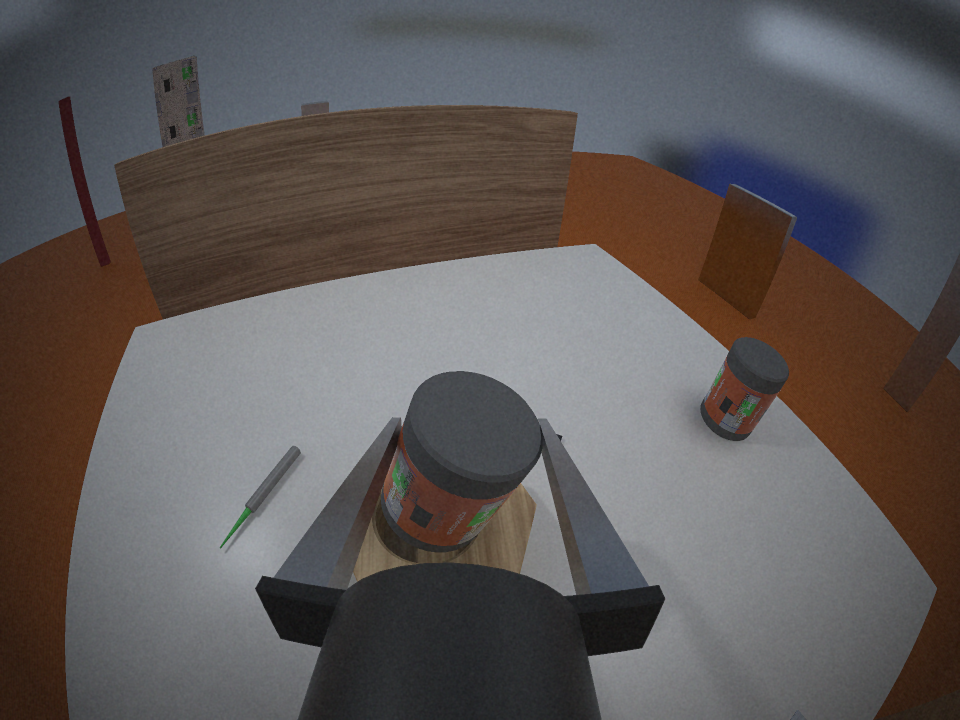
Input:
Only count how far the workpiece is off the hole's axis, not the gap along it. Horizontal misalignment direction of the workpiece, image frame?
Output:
right
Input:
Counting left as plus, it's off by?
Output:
-5 mm
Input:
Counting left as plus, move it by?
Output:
5 mm
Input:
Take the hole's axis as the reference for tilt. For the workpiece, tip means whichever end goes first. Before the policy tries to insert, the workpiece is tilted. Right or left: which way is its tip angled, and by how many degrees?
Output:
Left, 16 degrees
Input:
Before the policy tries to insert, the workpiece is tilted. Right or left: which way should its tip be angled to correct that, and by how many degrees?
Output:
Right, 16 degrees
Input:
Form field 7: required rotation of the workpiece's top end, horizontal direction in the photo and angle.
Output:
Left, 16°
